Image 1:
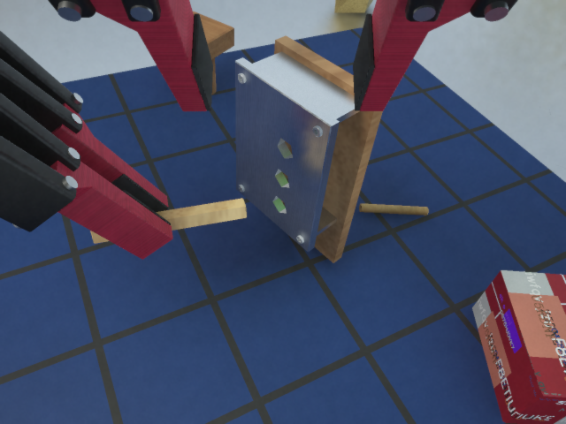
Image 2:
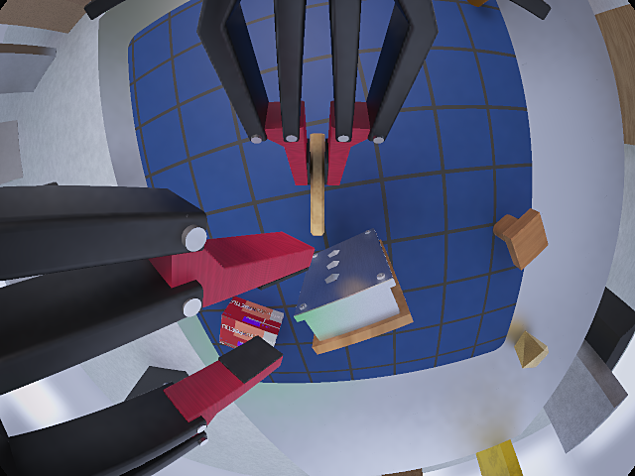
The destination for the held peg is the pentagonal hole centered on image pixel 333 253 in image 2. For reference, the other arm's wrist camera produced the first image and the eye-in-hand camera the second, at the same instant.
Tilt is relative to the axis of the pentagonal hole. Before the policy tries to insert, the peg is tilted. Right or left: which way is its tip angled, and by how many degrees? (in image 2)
Left, 27 degrees

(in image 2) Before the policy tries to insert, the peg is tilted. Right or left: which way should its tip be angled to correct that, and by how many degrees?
Right, 27 degrees

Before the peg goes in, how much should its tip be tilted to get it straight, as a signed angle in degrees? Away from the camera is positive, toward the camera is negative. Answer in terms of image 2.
-6°

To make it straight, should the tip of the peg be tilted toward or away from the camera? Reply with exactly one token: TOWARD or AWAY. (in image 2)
TOWARD

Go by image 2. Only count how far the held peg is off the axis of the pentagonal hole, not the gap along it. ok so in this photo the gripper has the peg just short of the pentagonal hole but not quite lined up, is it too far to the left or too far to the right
too far to the left

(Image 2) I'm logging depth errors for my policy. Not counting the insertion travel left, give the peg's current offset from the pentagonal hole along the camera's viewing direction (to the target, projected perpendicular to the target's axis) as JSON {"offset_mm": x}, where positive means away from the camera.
{"offset_mm": -13.5}

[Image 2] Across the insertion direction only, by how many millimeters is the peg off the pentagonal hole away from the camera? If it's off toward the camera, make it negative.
-13.5 mm

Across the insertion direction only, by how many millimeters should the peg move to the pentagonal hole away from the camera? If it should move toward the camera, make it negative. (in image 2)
+13.5 mm
